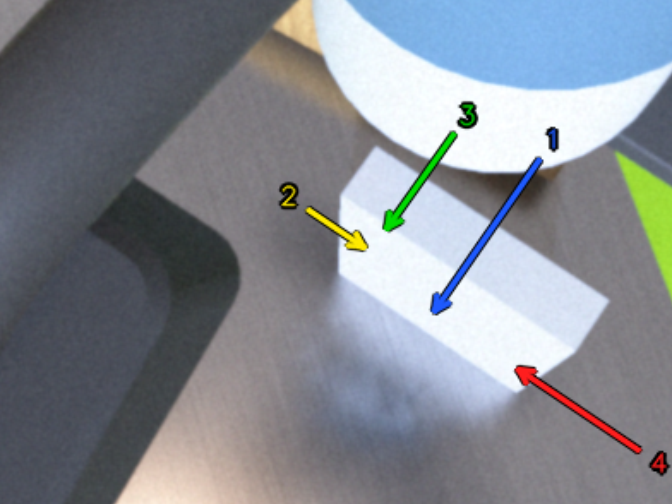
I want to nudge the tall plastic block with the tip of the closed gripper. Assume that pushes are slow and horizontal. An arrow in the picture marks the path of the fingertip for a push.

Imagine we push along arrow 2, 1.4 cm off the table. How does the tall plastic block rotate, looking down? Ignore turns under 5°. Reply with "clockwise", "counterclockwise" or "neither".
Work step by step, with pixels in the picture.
The push goes from [308, 210] to [363, 247].
In the picture, it goes mostly right.
The center of mass is at [454, 284]. Projected to the push's height, it's at [445, 302].
The push's line passes through the center of mass.
Pushing right, through the center of mass, slides it with almost no turn.
Answer: neither
